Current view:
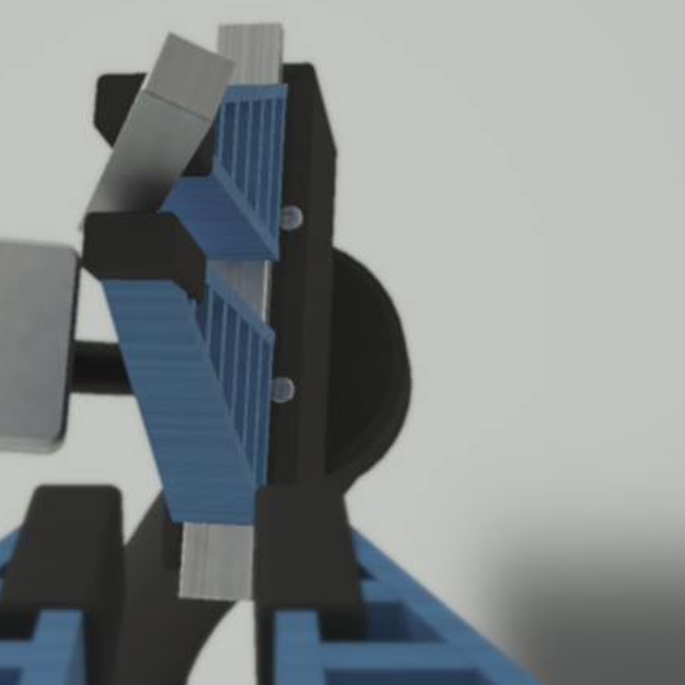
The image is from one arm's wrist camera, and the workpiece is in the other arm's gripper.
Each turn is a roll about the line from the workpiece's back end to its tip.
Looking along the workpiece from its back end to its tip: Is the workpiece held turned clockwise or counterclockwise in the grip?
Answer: Counterclockwise
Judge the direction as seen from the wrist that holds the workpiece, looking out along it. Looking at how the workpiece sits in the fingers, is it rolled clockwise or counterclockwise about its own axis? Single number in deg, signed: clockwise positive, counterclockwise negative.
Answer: -17.7
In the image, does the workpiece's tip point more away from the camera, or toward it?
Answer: Toward
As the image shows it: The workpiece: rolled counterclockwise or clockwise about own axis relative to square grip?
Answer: Clockwise
